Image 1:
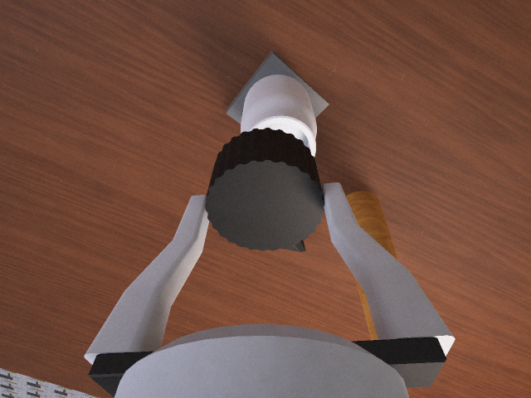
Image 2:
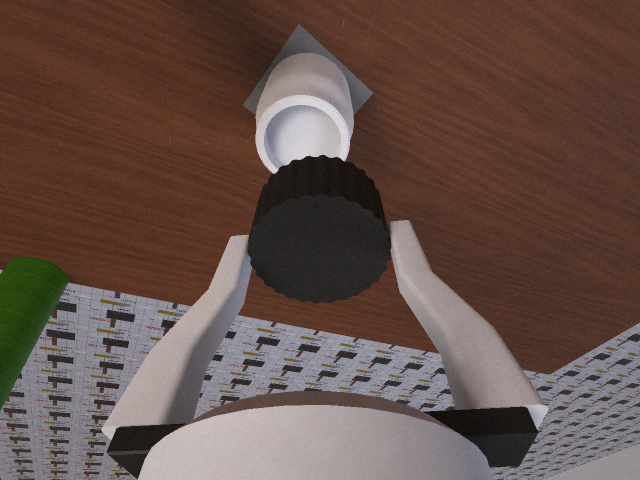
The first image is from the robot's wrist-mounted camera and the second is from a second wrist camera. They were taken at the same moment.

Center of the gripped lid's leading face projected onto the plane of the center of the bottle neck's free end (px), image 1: x=265, y=135
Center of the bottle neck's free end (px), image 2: x=302, y=144
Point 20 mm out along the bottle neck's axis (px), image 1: x=280, y=167
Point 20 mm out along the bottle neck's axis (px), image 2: x=300, y=162
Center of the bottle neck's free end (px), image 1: x=279, y=151
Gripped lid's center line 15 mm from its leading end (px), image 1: x=265, y=192
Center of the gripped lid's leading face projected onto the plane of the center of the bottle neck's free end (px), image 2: x=320, y=164

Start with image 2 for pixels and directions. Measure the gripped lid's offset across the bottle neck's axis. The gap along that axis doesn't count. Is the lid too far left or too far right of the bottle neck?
right
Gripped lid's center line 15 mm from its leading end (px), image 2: x=319, y=233
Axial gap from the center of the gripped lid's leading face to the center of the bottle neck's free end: 44 mm

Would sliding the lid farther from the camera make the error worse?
Yes
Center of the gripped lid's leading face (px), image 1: x=265, y=175
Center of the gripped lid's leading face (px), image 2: x=319, y=211
